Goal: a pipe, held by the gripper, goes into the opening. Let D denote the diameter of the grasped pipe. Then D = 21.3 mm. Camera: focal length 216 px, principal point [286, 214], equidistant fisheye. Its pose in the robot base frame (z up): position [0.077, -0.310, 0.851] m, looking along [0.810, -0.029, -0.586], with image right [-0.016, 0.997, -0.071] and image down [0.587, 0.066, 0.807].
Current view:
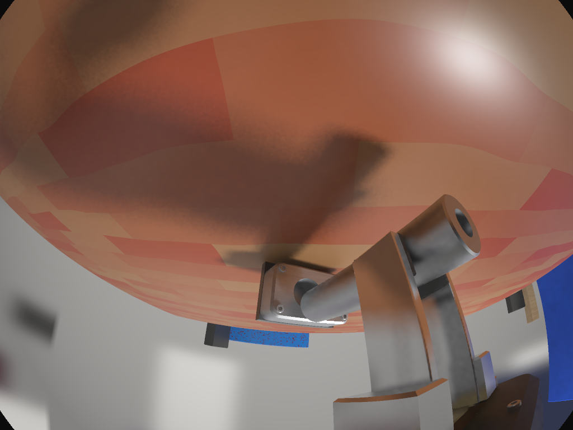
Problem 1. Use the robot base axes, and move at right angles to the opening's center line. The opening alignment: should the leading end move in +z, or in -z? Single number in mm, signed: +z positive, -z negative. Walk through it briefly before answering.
Move down in the image ≈ -9.2 mm, along [0.18, 0.39, 0.90]
Move away from the camera ≈ 3.6 mm, along [0.38, 0.82, -0.43]
z: -9.2 × 0.9 + 3.6 × -0.43 = -9.8 mm
Answer: -9.8
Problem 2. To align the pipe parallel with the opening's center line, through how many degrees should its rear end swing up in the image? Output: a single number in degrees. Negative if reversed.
-3
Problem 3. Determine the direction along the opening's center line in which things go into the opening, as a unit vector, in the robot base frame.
[0.91, -0.42, 0.00]
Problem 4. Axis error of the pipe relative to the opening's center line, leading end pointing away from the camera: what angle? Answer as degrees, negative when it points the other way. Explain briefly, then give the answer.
Leading end at [316, 305]
50 mm back along its center line: [367, 281]
If it were straight, that would be at [376, 283]
The difference has a component of 6.4 px toward the camera
At about 1.46 px/mm, that's 6.4 / 1.46 = 4.4 mm
Its rear end leans asin(4.4 / 50) = 5° that way, so its leading end points away from the camera
Answer: 5
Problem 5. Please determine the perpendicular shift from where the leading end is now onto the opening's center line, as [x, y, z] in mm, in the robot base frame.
[-0.3, -0.6, -9.8]
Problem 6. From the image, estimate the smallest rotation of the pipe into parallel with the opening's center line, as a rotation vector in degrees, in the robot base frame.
[0, 0, -6]
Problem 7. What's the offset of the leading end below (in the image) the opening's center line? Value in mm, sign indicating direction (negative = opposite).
9.2
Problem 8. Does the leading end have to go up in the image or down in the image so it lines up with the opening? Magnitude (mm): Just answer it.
up, 9.2 mm
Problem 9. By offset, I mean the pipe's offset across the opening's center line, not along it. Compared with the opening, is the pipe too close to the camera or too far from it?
Too close
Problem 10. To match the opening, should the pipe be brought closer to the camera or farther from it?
Farther
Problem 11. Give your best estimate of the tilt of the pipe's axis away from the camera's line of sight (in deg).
29°
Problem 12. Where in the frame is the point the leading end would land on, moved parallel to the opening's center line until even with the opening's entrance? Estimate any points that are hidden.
[308, 307]
